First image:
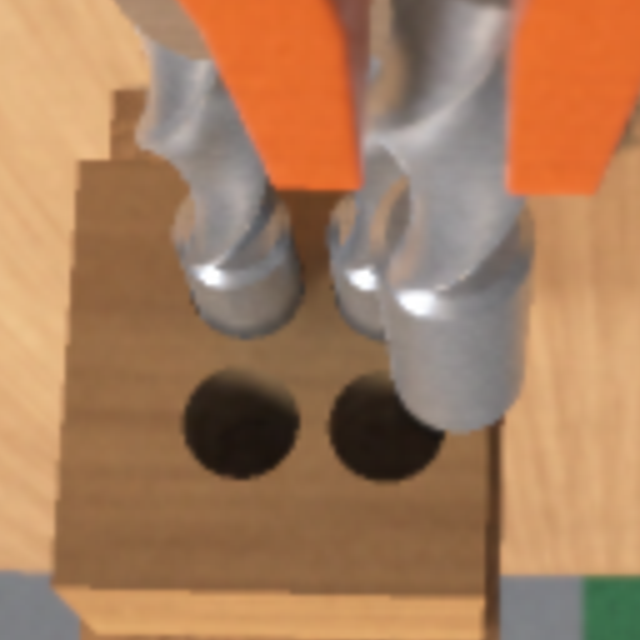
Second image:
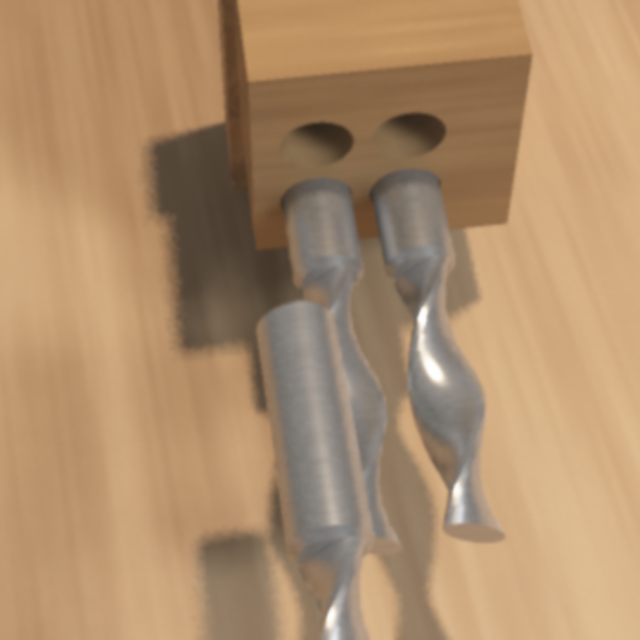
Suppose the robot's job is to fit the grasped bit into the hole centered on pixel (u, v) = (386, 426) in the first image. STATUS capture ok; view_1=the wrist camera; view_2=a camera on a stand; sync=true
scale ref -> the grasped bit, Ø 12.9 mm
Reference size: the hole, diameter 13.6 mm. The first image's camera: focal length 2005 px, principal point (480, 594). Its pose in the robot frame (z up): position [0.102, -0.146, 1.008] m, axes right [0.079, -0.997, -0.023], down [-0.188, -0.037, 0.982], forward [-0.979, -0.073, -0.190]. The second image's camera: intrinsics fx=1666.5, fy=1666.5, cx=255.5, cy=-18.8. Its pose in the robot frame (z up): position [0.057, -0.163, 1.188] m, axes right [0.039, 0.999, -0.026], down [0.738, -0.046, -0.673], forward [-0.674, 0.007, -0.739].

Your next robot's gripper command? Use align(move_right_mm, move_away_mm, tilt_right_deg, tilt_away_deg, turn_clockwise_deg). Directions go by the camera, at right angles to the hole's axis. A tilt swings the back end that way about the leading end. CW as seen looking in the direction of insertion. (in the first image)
align(-8.0, 5.5, 1, 2, 0)
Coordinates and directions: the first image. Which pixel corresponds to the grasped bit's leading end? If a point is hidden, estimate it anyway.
(459, 369)
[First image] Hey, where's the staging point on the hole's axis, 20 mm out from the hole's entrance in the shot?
(380, 375)
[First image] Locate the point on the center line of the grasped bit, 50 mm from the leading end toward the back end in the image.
(450, 191)
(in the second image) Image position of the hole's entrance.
(316, 145)
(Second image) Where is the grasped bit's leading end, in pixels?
(295, 319)
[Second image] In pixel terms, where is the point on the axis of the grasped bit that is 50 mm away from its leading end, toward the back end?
(342, 617)
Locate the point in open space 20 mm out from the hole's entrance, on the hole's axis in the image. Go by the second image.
(331, 237)
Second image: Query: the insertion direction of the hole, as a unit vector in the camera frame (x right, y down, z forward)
[-0.10, -0.73, 0.67]
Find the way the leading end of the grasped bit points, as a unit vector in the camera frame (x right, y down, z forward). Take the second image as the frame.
[-0.12, -0.70, 0.70]
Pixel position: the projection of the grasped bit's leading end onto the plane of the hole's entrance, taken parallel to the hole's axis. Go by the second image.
(269, 133)
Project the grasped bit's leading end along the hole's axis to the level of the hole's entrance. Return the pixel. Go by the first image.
(458, 468)
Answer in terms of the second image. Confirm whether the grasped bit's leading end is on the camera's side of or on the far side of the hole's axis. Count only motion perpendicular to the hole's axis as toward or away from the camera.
camera's side
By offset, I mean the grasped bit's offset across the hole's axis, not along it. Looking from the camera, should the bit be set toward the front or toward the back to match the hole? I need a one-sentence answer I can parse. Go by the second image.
It should be set toward the back.
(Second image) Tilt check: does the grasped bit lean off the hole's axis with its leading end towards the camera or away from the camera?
away
